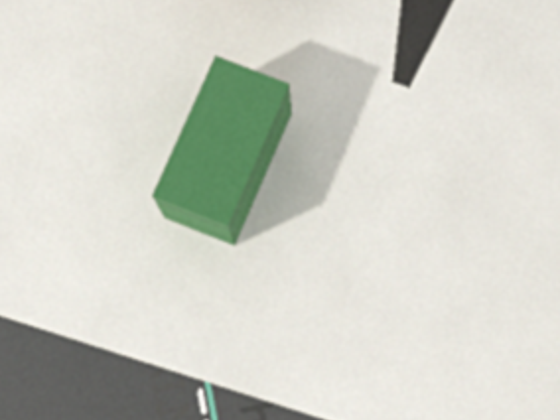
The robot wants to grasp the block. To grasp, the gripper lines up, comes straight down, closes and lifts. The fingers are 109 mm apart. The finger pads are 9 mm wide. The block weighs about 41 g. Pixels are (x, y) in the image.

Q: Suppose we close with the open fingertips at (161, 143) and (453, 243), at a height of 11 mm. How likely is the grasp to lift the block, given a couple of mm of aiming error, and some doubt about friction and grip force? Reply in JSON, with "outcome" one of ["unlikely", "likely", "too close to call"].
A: {"outcome": "likely"}
